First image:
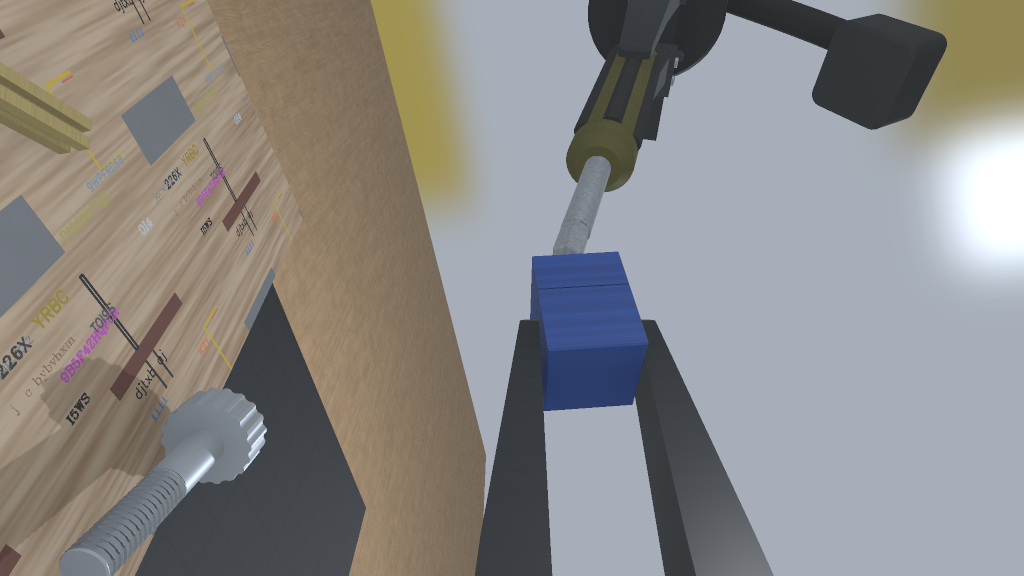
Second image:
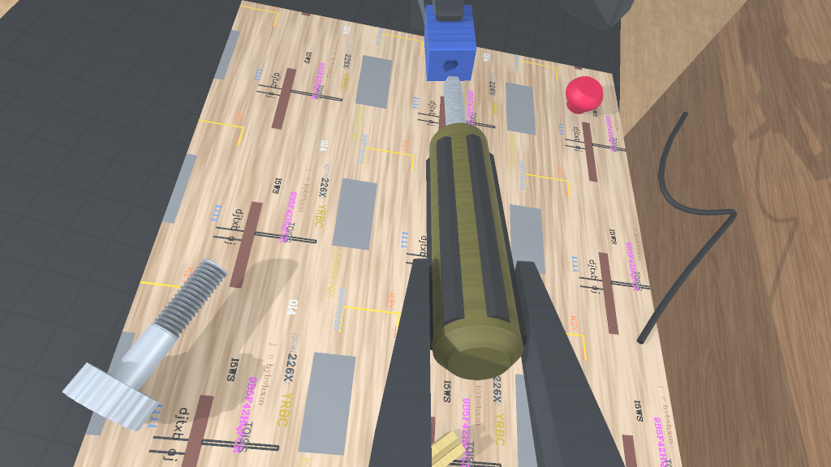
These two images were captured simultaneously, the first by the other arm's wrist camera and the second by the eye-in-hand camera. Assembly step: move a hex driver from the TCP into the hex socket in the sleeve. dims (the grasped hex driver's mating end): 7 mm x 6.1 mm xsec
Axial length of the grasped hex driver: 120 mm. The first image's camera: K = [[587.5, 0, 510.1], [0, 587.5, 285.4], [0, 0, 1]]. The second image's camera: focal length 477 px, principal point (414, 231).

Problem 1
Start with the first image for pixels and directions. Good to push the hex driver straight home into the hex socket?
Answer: Not yet. Swing the hex driver's tail end 19.6° left and 8.4° towards the camera, pivoting on its leading end. Then push it straight in.

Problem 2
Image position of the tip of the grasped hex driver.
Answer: (566, 257)

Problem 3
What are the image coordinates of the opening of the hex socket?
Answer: (571, 285)

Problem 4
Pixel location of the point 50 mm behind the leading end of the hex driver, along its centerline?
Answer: (603, 151)

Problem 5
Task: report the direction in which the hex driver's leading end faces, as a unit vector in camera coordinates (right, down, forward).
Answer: [-0.28, 0.63, -0.73]

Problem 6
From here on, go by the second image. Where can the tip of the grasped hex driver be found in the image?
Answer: (452, 83)

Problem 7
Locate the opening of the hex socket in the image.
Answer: (450, 66)

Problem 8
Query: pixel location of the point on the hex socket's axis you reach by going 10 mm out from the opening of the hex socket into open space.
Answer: (452, 86)

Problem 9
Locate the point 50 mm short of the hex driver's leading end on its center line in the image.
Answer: (459, 160)

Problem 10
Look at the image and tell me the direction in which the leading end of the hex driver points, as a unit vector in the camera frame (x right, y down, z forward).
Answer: [0.01, -0.70, 0.72]

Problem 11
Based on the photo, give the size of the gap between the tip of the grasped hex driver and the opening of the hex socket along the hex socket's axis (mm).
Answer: 8.7 mm

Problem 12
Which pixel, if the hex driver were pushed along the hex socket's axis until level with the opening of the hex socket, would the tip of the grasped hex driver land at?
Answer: (450, 66)

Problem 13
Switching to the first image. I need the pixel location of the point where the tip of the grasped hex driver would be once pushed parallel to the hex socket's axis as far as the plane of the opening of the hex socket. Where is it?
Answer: (572, 285)

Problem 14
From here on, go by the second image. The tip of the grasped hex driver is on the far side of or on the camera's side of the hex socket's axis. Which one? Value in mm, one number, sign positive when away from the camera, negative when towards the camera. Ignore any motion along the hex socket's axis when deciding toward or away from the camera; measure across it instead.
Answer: -0.1

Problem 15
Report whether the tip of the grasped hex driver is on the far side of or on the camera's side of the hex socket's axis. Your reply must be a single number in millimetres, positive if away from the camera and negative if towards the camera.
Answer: -0.1
